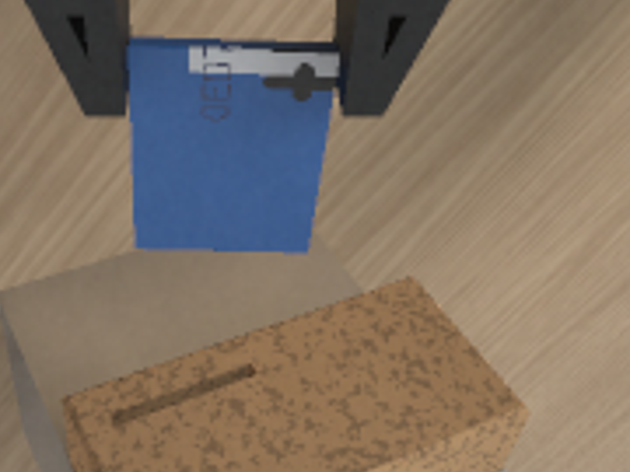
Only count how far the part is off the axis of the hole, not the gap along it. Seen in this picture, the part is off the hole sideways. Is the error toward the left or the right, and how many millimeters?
Toward the right, 4.4 mm

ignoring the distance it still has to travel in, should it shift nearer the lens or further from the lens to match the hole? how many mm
nearer the lens, 6.1 mm

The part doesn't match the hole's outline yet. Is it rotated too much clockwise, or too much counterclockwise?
It's rotated too much clockwise.

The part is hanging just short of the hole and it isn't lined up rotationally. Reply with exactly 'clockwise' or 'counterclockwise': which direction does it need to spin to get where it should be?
counterclockwise

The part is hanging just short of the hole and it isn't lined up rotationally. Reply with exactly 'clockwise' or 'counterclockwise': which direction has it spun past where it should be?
clockwise
